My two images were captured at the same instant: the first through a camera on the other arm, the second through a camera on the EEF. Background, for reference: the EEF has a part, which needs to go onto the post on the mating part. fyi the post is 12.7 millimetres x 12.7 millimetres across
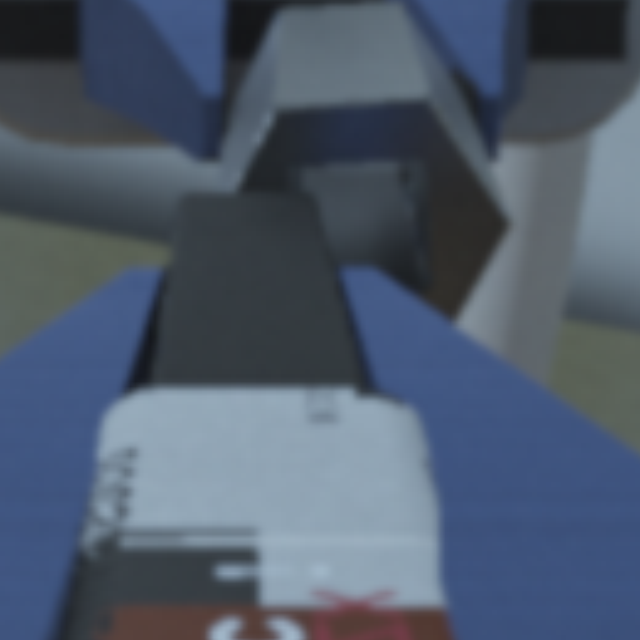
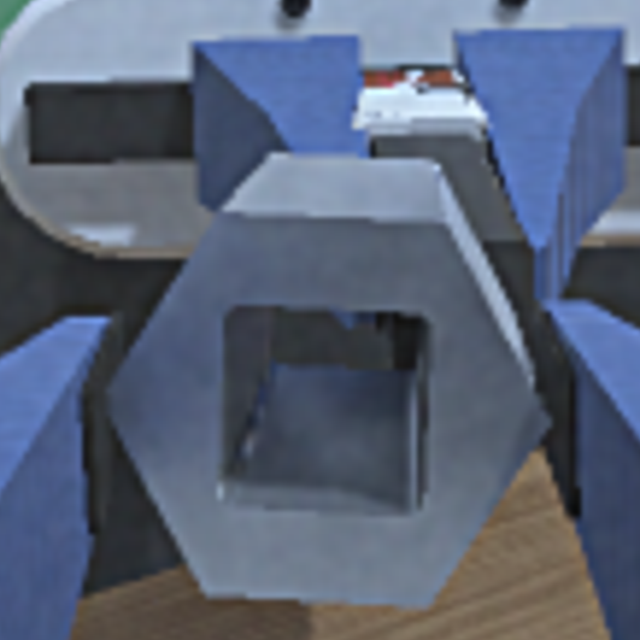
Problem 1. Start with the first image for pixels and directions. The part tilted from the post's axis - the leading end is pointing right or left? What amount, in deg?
left, 3 degrees

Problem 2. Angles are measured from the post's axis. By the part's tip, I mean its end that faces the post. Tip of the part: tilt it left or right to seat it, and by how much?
Right by 3°

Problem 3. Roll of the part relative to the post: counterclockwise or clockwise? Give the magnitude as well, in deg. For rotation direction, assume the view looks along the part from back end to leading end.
clockwise, 4 degrees

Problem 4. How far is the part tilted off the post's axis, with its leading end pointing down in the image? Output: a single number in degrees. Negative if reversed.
5

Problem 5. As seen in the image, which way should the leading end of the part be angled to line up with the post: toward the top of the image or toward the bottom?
top

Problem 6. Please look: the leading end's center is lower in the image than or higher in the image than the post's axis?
higher
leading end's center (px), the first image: (359, 232)
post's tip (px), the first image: (247, 260)
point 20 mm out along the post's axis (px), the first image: (245, 213)
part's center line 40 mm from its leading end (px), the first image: (347, 123)
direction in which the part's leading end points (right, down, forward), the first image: [-0.03, 0.28, -0.96]
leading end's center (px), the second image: (347, 295)
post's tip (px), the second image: (463, 311)
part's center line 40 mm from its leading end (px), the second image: (329, 384)
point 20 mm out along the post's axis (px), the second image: (483, 375)
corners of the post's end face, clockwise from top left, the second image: (390, 245), (533, 240), (535, 378), (394, 382)
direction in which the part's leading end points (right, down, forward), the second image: [0.08, -0.11, 0.99]
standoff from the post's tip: 1.6 mm
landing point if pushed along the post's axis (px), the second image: (346, 291)
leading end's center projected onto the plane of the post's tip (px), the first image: (360, 236)

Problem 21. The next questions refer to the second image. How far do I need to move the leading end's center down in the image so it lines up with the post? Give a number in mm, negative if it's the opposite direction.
1.8

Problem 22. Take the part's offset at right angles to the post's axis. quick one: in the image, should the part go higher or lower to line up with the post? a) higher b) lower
b
